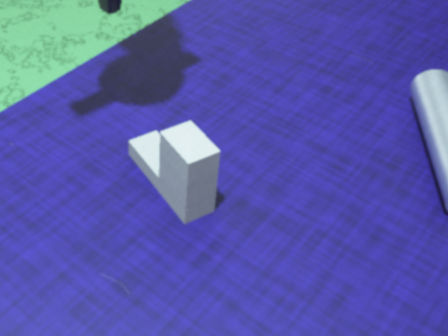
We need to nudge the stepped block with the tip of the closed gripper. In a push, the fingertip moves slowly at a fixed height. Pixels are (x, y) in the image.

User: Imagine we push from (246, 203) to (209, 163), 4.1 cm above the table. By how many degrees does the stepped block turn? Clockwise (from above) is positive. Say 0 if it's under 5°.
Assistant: -10
